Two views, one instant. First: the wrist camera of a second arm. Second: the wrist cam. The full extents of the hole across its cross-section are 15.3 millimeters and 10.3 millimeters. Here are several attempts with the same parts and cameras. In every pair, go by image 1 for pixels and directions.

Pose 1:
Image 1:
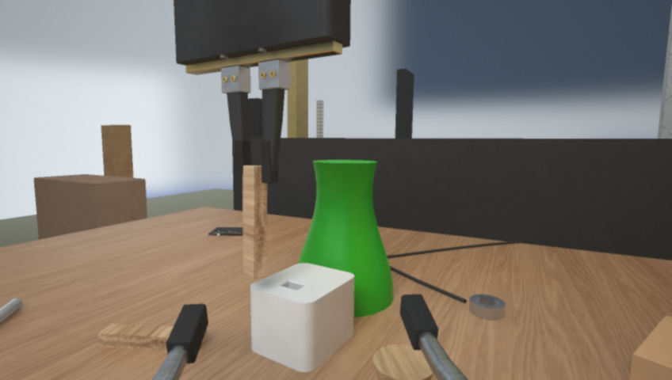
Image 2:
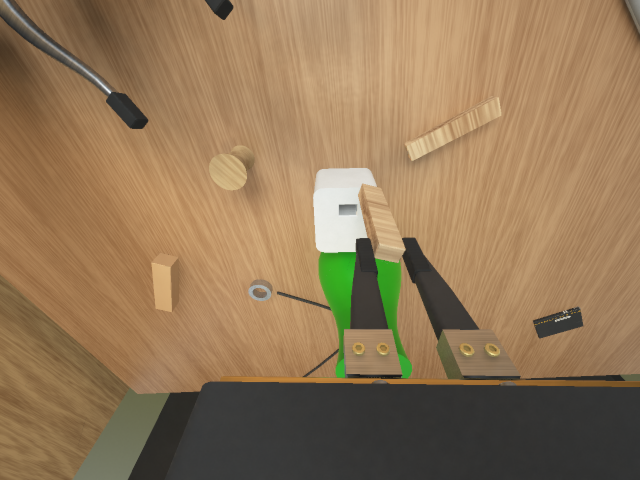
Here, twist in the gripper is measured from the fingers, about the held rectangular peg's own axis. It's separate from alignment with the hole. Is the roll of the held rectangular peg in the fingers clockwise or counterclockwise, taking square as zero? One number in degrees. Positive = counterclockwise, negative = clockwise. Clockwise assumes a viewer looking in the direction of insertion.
-16

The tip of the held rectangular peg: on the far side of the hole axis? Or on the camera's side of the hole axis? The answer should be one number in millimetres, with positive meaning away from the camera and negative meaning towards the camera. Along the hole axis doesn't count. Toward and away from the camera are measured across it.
-6

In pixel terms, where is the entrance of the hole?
[292, 285]

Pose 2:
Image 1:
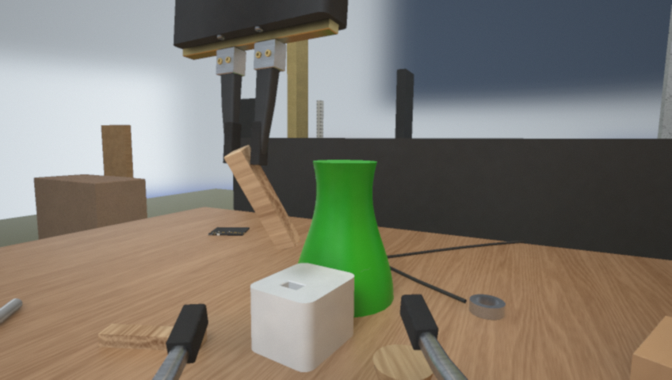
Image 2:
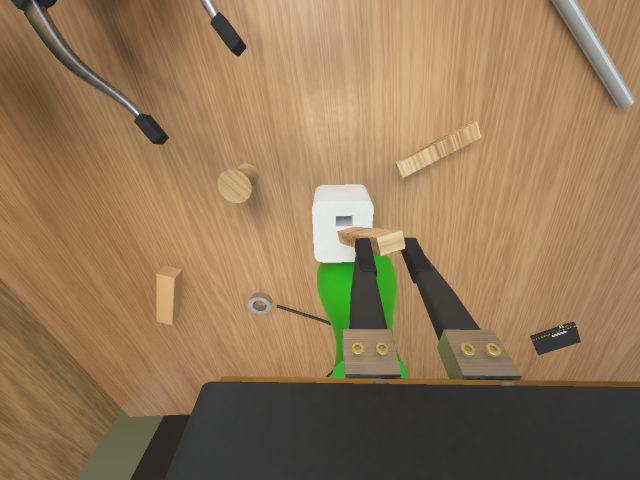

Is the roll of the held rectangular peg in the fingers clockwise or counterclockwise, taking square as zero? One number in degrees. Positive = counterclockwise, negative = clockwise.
13

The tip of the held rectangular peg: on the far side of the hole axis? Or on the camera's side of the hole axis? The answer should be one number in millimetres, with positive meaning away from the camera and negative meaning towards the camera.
-1

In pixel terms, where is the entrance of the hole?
[292, 285]

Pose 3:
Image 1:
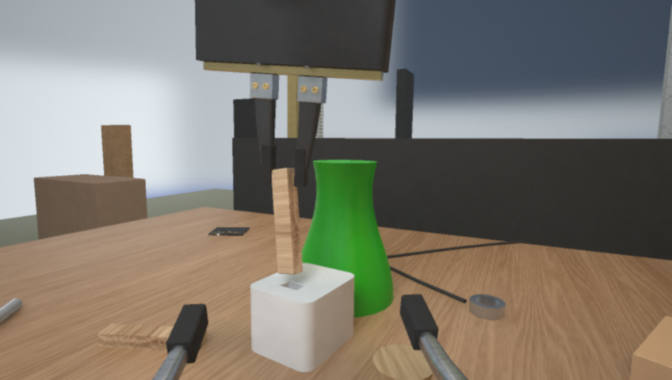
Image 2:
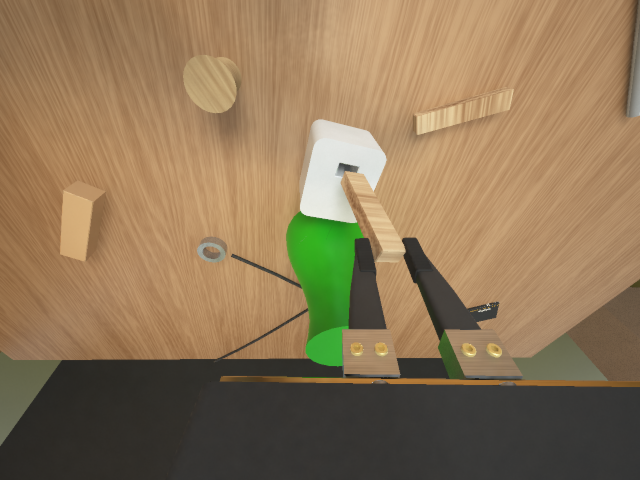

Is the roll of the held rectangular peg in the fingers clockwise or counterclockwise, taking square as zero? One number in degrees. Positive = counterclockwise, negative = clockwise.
-19

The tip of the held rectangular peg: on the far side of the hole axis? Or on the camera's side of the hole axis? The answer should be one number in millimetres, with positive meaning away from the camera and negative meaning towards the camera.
2

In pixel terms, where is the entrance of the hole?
[292, 285]
